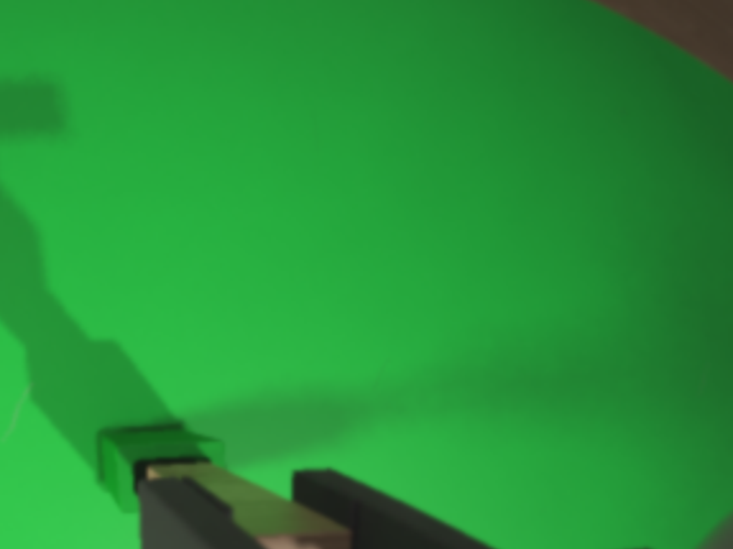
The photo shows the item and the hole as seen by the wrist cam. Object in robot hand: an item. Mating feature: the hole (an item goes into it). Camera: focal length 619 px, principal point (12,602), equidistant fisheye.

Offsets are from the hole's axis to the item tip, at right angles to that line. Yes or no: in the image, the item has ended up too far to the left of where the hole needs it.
No
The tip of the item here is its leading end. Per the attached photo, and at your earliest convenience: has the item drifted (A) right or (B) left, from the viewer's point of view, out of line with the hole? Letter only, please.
A
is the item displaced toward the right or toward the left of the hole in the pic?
toward the right
